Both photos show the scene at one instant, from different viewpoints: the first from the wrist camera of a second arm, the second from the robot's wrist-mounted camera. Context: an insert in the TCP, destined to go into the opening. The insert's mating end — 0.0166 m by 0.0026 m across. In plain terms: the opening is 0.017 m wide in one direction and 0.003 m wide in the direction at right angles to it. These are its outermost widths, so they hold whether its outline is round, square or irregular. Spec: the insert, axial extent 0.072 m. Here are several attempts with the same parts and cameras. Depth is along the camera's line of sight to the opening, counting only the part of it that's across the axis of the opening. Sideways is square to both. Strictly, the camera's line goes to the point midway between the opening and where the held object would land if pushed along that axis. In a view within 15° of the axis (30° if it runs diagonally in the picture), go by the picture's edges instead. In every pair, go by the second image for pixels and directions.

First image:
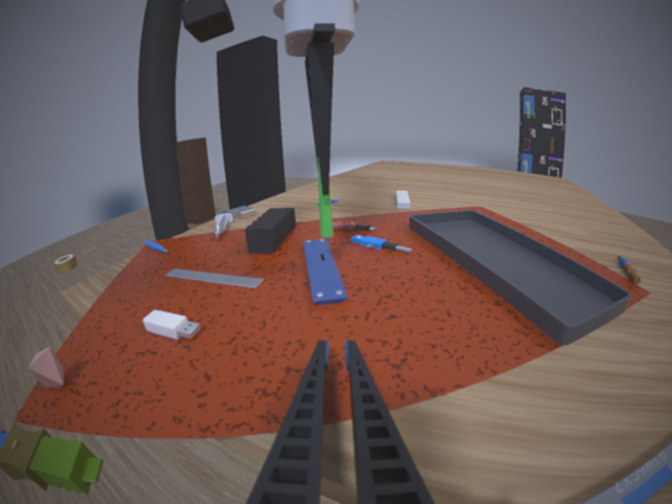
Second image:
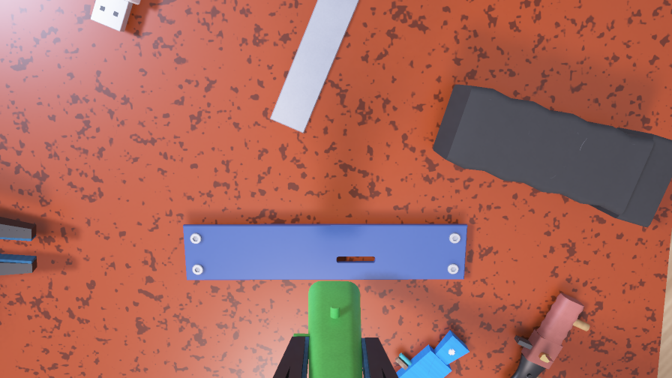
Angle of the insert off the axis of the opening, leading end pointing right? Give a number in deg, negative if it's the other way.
0
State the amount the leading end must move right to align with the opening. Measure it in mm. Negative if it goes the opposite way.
+9.9
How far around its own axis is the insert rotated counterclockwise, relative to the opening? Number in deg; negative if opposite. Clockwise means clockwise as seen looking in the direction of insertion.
-1
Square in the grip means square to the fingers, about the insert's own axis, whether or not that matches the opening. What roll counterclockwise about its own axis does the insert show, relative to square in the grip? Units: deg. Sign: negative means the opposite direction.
0
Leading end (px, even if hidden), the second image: (334, 287)
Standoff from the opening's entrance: 20.3 mm

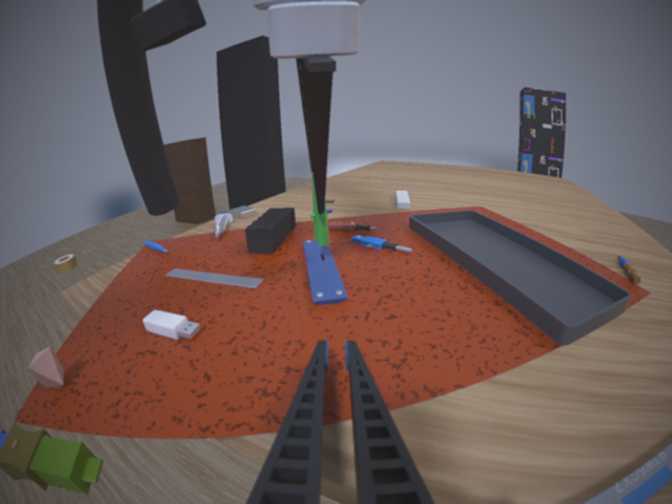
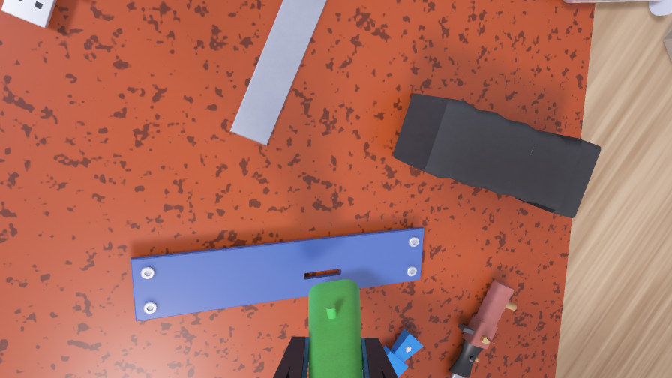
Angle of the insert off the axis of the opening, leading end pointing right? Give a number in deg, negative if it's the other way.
+15
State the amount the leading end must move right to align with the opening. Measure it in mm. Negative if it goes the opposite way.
-0.1
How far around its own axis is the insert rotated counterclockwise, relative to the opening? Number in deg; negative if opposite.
+11
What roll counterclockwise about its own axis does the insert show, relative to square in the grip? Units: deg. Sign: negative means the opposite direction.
+11
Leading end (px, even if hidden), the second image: (334, 287)
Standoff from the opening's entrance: 13.3 mm

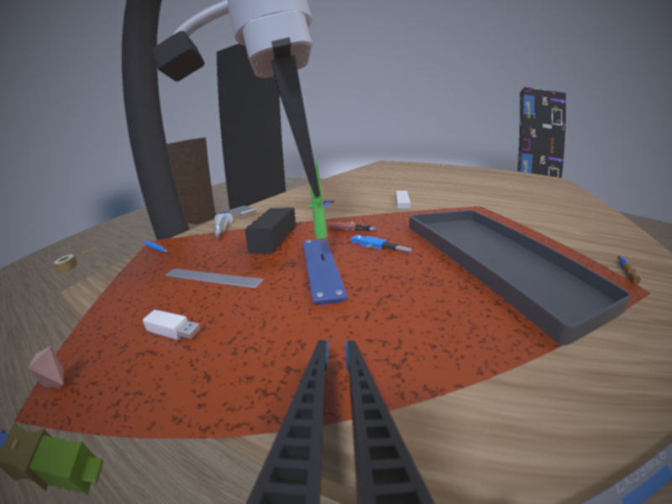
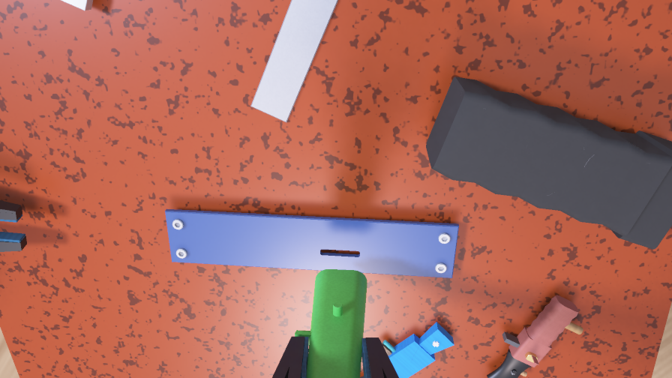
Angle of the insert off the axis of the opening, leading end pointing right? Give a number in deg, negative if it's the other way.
-1
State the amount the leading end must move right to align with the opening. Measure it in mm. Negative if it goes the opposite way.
-1.9
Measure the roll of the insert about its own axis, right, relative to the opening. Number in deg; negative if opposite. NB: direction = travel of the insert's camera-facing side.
0
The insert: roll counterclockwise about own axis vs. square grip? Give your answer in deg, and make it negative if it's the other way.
0
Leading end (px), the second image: (341, 273)
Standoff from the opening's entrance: 15.3 mm

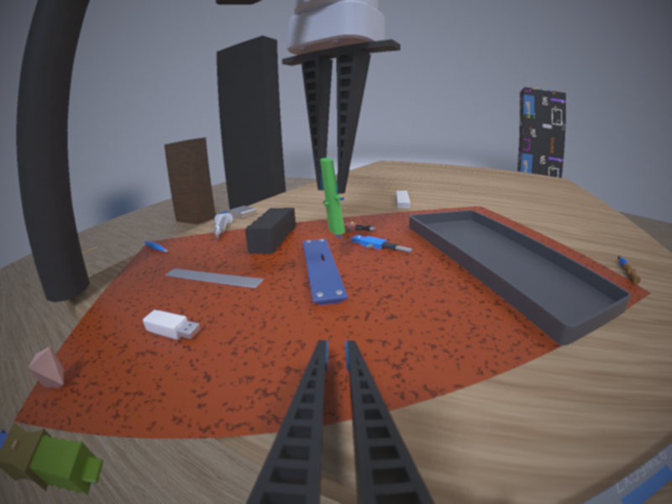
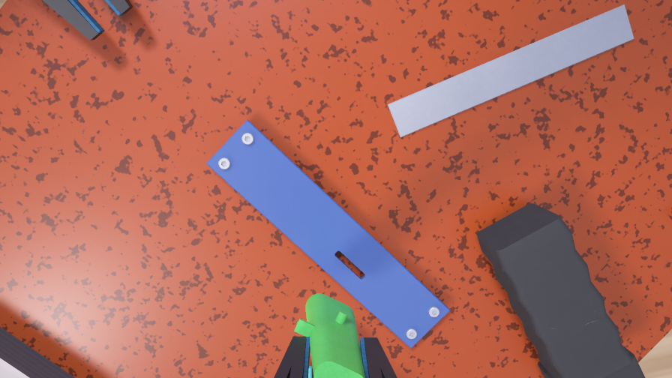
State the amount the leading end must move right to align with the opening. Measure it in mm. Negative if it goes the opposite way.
+11.6
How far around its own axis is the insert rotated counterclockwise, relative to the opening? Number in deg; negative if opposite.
+17
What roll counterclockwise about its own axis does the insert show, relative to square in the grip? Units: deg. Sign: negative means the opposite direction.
-25
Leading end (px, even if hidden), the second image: (329, 308)
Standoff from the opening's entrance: 19.2 mm

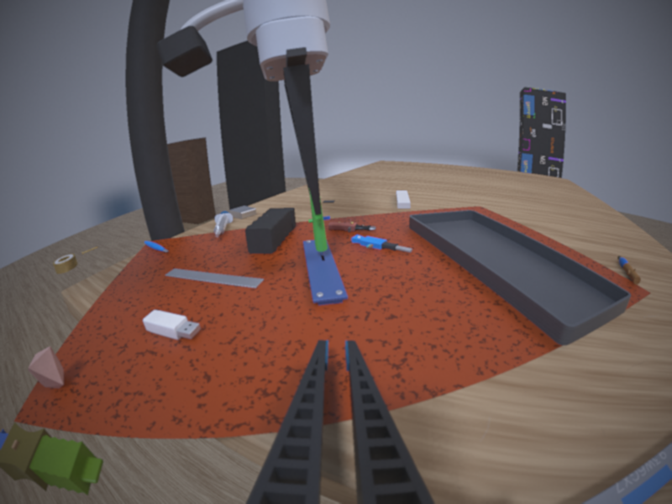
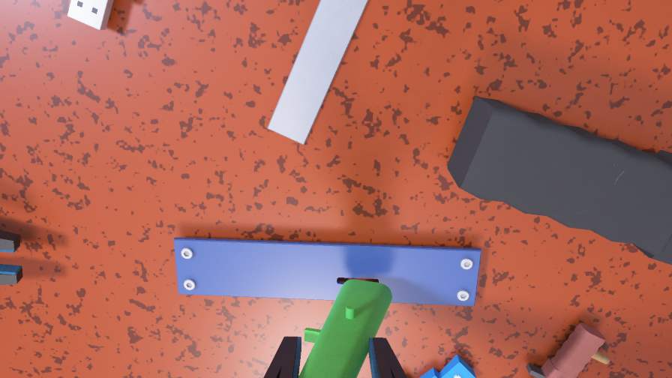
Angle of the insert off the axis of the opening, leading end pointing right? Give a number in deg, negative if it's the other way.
+12
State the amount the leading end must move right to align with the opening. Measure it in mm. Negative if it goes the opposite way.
-4.7
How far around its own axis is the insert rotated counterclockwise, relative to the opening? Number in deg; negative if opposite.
0
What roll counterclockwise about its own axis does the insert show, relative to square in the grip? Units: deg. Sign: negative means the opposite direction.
-1
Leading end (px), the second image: (369, 287)
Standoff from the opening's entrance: 4.6 mm
